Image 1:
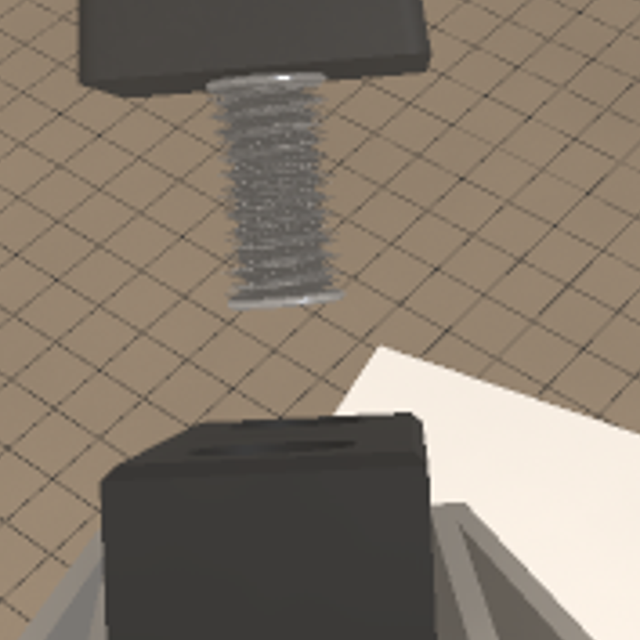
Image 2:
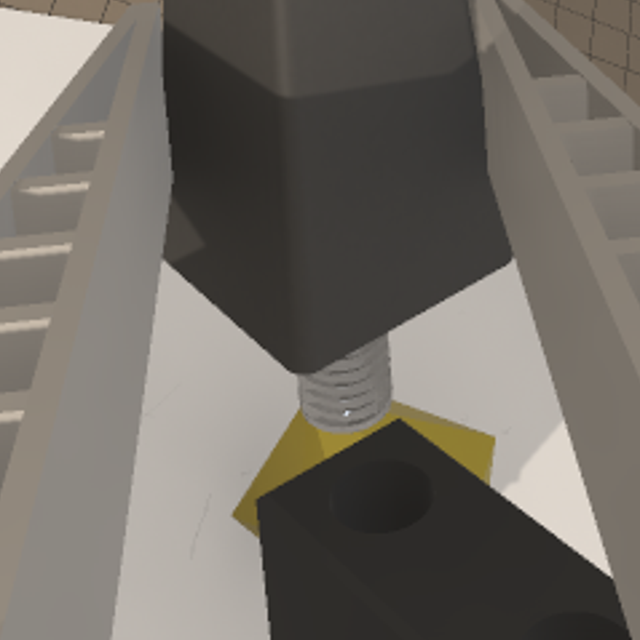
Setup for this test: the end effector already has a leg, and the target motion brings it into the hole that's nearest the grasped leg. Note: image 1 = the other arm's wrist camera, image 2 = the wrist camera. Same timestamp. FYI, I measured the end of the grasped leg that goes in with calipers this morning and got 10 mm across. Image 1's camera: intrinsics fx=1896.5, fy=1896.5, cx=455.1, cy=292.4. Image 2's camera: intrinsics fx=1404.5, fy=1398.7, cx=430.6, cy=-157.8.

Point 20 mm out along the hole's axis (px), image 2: (368, 327)
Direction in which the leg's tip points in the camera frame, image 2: [0.05, 0.95, 0.32]
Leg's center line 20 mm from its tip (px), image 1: (263, 58)
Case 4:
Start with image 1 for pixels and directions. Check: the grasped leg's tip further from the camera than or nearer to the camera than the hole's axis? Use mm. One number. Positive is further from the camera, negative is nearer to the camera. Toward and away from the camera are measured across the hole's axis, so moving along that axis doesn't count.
4
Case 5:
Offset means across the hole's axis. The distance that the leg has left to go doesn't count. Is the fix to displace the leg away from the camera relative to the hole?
No
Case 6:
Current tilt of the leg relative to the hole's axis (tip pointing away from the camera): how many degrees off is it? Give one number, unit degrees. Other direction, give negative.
4
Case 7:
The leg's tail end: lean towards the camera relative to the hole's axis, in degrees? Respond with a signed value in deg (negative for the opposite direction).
4
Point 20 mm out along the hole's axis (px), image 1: (287, 171)
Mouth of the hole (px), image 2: (381, 495)
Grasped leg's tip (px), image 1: (286, 304)
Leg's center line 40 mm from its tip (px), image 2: (318, 62)
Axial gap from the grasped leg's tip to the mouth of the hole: 10 mm
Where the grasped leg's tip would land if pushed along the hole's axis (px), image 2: (353, 479)
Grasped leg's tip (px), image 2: (346, 402)
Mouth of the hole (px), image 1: (298, 423)
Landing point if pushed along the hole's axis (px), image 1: (291, 420)
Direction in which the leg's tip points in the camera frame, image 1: [0.09, 0.99, 0.06]
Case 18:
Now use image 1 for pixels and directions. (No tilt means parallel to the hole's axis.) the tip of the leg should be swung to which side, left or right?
left
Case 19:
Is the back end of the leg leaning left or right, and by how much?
Left, 3°
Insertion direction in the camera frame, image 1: [0.05, 1.00, -0.01]
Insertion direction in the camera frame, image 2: [0.06, 0.97, 0.25]
